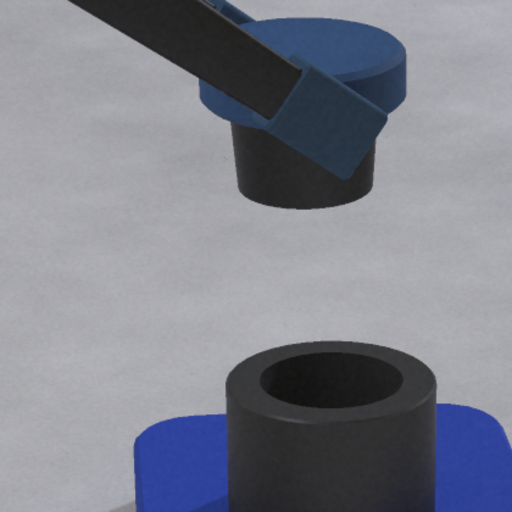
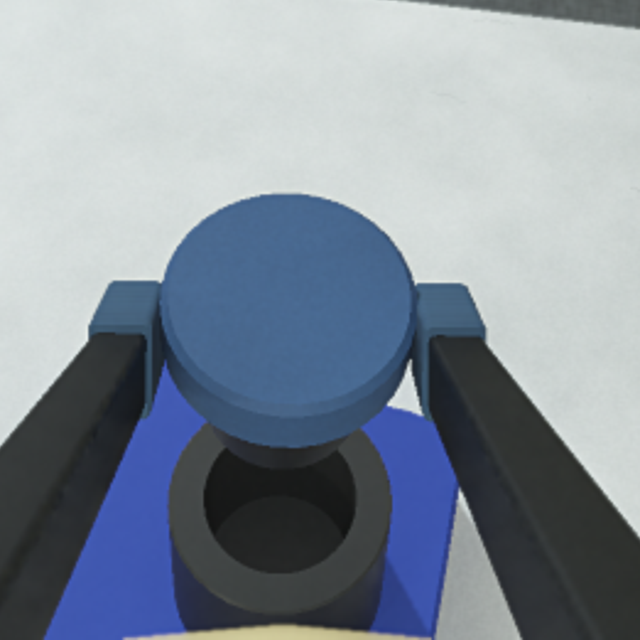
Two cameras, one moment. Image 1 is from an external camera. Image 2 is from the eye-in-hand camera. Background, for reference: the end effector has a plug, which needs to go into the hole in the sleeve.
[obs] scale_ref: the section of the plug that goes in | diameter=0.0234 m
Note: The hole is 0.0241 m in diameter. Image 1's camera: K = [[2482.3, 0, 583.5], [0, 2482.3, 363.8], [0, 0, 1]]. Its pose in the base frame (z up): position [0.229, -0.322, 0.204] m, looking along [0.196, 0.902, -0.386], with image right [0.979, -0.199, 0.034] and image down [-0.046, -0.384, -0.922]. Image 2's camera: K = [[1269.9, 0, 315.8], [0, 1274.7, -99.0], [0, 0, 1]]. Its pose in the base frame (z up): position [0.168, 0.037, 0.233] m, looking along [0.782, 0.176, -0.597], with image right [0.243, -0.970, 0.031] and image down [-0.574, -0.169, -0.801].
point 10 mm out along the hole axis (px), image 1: (331, 324)
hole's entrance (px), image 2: (280, 495)

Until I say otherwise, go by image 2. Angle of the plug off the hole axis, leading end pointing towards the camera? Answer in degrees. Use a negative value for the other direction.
-1
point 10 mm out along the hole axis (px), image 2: (281, 461)
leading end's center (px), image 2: (281, 392)

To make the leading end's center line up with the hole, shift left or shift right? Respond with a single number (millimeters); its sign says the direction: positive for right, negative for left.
+0.2
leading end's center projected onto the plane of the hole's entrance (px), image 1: (307, 382)
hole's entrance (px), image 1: (331, 379)
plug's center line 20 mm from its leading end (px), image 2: (288, 307)
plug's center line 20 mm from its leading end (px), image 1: (302, 66)
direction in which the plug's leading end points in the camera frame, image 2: [-0.06, 0.78, 0.62]

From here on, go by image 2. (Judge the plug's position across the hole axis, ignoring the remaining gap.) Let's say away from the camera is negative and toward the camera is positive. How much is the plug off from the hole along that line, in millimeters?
+4.2 mm

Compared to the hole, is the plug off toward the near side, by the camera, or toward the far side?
Toward the near side, 4.2 mm.
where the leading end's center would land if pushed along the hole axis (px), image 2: (278, 522)
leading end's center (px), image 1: (305, 185)

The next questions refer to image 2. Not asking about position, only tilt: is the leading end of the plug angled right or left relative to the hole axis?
left

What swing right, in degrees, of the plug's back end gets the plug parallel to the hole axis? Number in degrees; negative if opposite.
-2

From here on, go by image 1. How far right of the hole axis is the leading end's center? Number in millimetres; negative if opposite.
-4.0

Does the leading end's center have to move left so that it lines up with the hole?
no
